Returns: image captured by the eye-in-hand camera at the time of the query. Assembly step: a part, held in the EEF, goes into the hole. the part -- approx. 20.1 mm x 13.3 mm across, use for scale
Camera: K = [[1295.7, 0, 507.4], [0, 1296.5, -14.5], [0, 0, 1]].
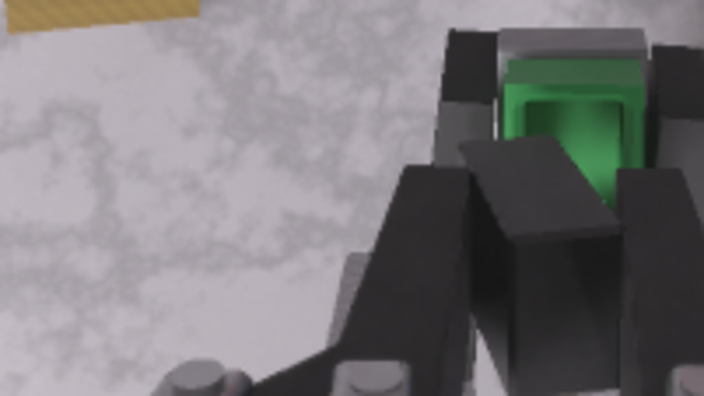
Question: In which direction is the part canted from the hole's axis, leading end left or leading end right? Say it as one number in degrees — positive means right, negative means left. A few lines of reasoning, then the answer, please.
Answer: Leading end at [505, 207]
30 mm back along its center line: [565, 313]
If it were straight, that would be at [497, 318]
The difference has a component of 67.8 px right
At about 9.08 px/mm, that's 67.8 / 9.08 = 7.5 mm
Its rear end leans asin(7.5 / 30) = 14° that way, so its leading end points left
Answer: -14
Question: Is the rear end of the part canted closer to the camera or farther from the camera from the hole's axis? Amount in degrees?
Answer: 1 deg closer
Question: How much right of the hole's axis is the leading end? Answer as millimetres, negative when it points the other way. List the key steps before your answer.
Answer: Leading end at [505, 207], hole at [572, 173]
Gap along the axis ≈ 11.1 mm
Pushed straight in, it lands at [508, 175]
Its miss has a component of 64.9 px left
Scale that way ≈ 7.12 px/mm
Offset = 64.9 / 7.12 = 9.1 mm
Answer: -9.1
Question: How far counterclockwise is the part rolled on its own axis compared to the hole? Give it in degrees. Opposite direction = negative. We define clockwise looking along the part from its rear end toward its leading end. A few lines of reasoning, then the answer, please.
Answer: Across its leading end, its midline runs from [462, 211] to [548, 203]
Matched to the hole, that would run from [462, 211] to [548, 203]
So it's rolled about 0°
Answer: 0
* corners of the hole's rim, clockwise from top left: [523, 102], [624, 103], [621, 242], [522, 240]
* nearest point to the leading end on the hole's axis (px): [574, 205]
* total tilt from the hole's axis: 14 deg
